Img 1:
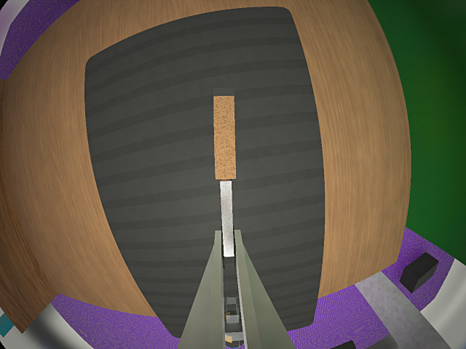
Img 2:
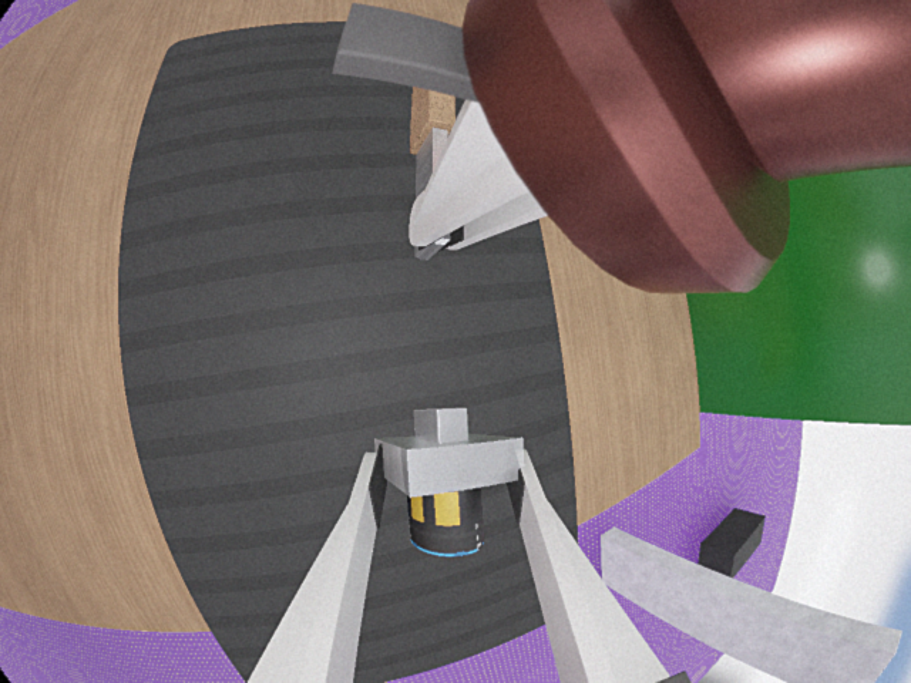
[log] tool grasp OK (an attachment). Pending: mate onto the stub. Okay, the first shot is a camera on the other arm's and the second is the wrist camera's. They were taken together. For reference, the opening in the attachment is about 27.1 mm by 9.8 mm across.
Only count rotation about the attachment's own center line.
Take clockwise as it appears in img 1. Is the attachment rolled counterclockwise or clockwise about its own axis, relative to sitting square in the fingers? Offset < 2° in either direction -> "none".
counterclockwise
